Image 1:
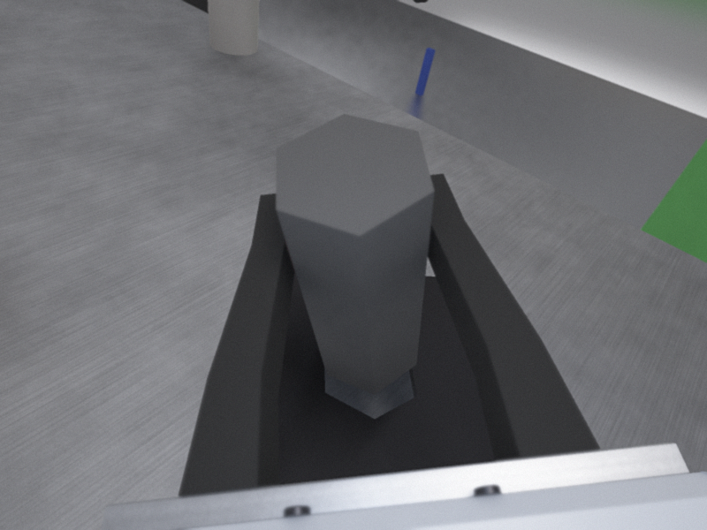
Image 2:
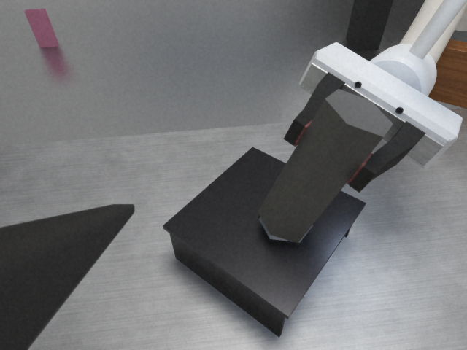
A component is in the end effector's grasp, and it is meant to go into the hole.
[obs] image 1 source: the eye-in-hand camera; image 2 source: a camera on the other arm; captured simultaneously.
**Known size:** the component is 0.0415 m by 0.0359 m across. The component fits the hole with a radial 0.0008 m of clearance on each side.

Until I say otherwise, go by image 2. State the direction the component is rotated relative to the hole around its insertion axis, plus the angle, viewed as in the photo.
counterclockwise, 2°
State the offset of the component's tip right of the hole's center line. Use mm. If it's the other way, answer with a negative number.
-1.5
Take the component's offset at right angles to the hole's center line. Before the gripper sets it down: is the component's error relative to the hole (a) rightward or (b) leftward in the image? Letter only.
b
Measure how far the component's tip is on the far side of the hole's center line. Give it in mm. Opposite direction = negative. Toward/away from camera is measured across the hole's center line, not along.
-6.3
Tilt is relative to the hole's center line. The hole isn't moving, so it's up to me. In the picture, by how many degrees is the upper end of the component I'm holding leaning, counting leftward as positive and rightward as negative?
-18°
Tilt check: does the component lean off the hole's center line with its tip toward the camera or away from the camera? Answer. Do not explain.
toward
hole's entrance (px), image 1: [369, 371]
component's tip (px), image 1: [368, 346]
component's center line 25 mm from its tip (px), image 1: [365, 317]
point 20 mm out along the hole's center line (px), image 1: [379, 341]
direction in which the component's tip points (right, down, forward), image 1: [0.08, 0.56, 0.82]
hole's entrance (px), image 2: [285, 220]
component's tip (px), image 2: [284, 219]
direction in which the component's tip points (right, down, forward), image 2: [-0.31, 0.67, 0.67]
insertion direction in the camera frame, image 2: [0.01, 0.70, 0.72]
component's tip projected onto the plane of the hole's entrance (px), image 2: [283, 226]
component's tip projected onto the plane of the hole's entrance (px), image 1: [364, 358]
